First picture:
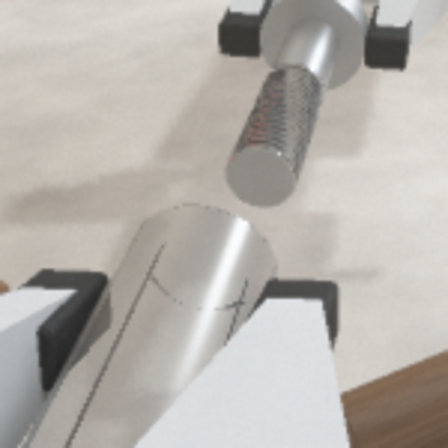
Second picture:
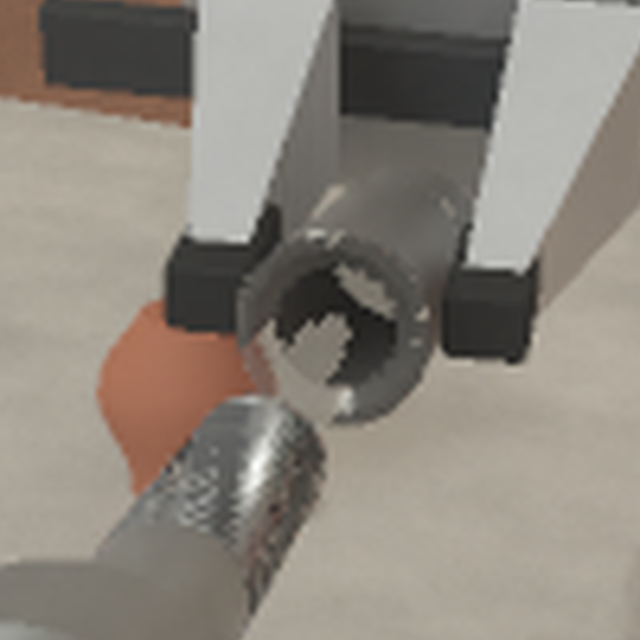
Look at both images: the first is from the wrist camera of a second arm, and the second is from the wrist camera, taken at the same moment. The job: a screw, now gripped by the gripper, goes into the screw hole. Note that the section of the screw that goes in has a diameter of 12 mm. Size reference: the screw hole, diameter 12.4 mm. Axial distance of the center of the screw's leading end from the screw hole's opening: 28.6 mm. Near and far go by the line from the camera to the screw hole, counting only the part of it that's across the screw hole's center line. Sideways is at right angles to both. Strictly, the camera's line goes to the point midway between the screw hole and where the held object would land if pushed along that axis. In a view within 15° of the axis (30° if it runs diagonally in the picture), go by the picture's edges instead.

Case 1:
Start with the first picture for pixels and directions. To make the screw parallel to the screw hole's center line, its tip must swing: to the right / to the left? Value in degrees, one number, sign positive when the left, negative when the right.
-1
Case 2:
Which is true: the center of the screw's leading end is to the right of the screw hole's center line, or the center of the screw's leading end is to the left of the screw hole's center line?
Right
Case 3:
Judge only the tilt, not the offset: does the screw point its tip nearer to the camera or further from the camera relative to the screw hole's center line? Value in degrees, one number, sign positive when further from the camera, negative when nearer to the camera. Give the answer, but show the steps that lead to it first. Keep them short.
Tip at (260, 179)
50 mm back along its center line: (308, 55)
If it were straight, that would be at (308, 47)
The difference has a component of 7.6 px further from the camera
At about 4.24 px/mm, that's 7.6 / 4.24 = 1.8 mm
Its tail end leans asin(1.8 / 50) = 2° that way, so its tip points nearer to the camera
=> -2
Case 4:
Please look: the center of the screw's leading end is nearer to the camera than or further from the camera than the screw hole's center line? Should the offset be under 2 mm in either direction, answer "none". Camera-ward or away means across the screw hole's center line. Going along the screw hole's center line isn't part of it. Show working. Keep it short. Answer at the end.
The first picture: tip at (260, 179), screw hole at (204, 263)
The second picture: tip at (261, 458), screw hole at (333, 332)
Let g be the gap along the axis, d the offset away from the first picture's camera, and s the offset to the right in the first picture
s ≈ 3.1 mm
In the first picture it looks 15.7 mm out along the axis: 0.67 g - 0.74 d + 0.01 s = 15.7
In the second picture it looks 2.2 mm across the axis (right is positive): 0.84 d - 0.54 s = 2.2
Solving: g = 28.5 mm, d = 4.6 mm
=> Further
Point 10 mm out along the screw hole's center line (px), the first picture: (222, 219)
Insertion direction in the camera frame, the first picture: [-0.04, 0.54, -0.84]
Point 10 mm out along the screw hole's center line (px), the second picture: (315, 353)
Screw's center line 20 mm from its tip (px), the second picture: (209, 535)
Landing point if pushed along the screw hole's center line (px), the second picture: (318, 383)
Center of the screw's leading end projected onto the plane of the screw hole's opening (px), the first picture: (217, 294)
